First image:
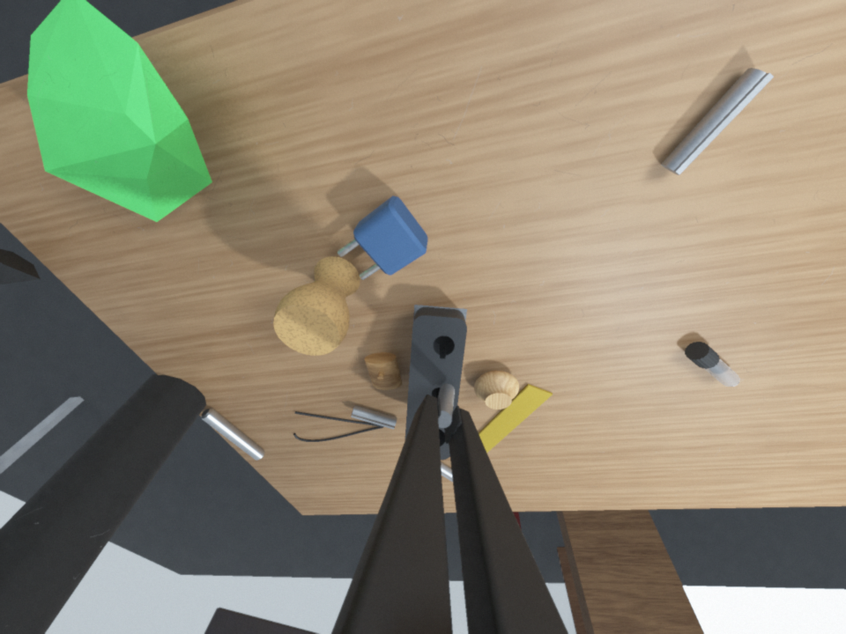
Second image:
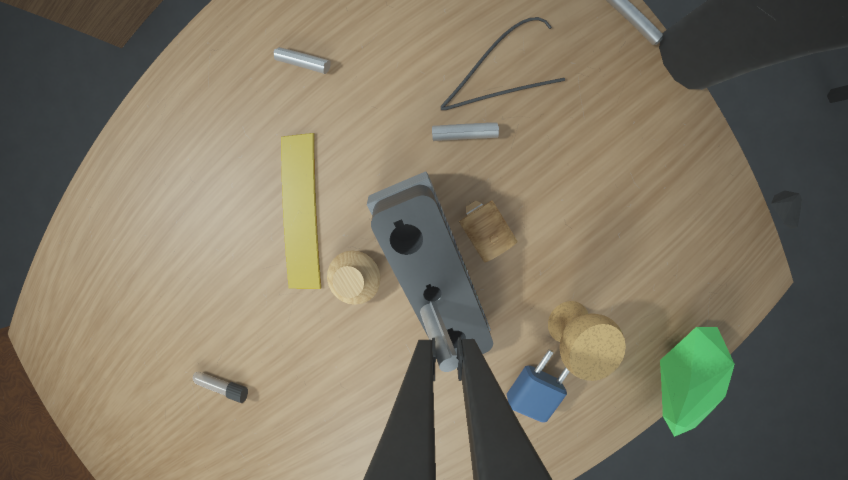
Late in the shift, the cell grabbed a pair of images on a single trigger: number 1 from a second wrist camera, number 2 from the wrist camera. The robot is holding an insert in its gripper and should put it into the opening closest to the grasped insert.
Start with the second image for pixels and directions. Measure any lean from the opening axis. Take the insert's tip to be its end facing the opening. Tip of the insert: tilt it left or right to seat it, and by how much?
Right by 8°
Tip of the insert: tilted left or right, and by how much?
Left by 8°
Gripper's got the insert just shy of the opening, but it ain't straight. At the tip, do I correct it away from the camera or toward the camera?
Away
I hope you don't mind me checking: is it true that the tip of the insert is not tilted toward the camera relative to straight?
No
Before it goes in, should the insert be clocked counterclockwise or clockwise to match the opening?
counterclockwise
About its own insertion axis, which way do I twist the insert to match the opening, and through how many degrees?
Counterclockwise, through 42 degrees.
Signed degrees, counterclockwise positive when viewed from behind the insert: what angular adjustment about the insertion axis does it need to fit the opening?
+42
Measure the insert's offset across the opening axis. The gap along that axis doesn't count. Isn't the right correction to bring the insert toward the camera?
Yes
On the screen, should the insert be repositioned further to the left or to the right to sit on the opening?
It should be repositioned further to the right.
